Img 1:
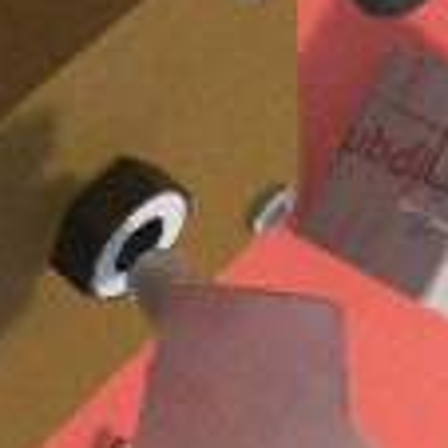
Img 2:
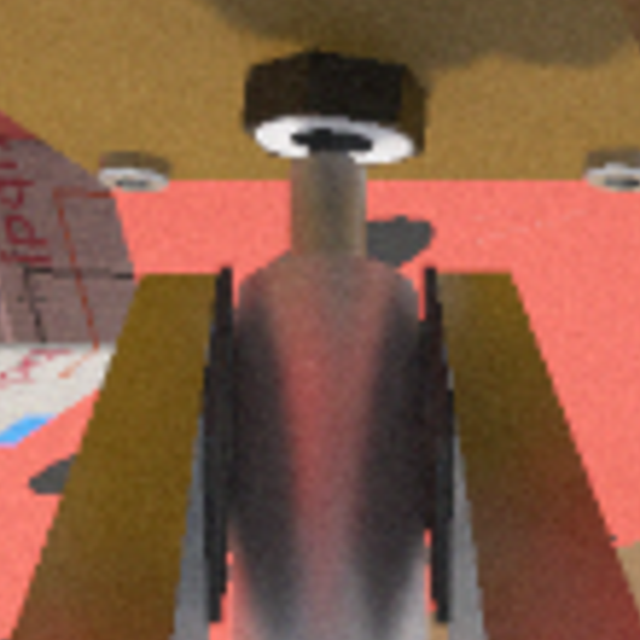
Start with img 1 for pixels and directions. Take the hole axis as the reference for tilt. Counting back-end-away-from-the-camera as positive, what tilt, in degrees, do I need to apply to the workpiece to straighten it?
14 degrees

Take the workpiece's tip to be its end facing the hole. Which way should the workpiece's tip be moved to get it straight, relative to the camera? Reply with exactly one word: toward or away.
toward

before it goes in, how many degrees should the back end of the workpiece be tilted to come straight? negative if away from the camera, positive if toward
-14°

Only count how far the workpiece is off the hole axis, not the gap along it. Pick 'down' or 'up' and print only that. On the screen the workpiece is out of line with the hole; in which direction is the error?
down

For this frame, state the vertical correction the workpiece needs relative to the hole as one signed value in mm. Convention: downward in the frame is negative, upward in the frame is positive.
+0.8 mm

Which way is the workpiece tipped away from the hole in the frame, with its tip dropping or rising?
rising

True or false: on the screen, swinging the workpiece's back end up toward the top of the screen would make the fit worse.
False
